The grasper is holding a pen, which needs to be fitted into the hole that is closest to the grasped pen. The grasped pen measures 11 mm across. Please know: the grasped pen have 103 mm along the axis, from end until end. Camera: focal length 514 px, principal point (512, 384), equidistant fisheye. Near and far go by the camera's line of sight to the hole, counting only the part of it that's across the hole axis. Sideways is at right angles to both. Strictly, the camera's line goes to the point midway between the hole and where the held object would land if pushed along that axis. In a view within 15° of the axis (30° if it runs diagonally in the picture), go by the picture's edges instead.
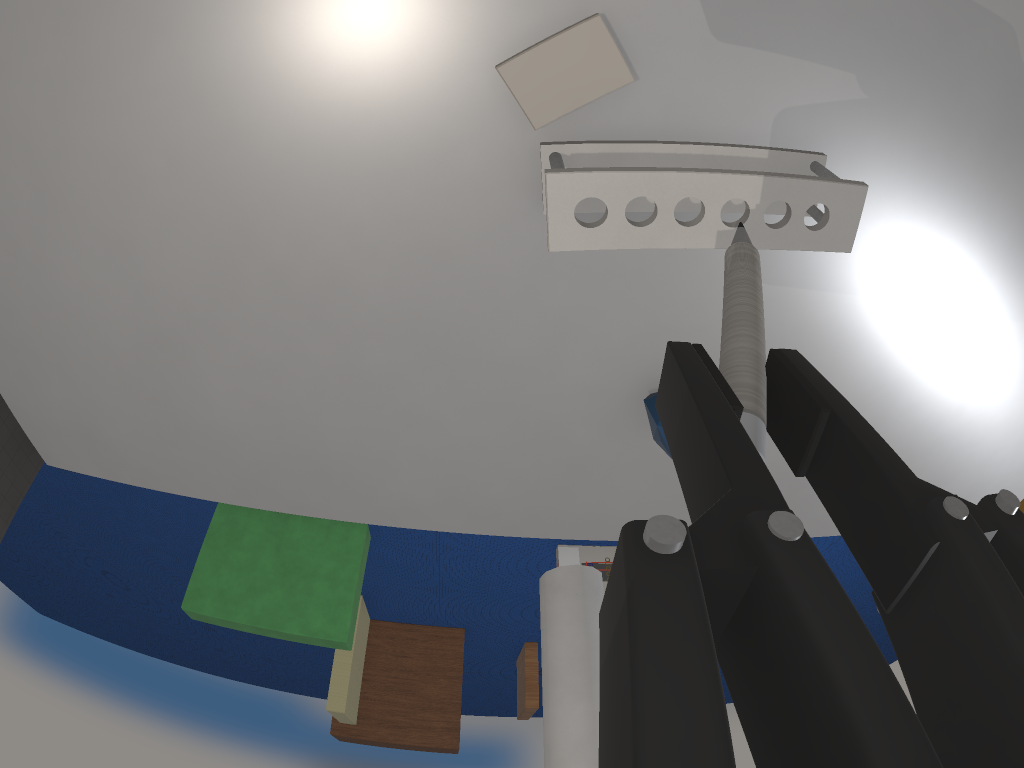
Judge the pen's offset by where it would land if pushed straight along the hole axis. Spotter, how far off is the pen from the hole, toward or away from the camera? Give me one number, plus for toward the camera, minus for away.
+1.1 mm
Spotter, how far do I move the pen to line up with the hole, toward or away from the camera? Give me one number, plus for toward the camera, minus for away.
-1.1 mm
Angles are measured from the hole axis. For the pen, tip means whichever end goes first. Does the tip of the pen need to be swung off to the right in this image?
No.
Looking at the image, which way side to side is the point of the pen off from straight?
Right
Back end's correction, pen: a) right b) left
a
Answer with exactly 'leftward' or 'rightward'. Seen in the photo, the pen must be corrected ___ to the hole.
rightward
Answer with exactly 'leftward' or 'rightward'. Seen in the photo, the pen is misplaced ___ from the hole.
leftward
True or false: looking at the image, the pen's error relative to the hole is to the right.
False
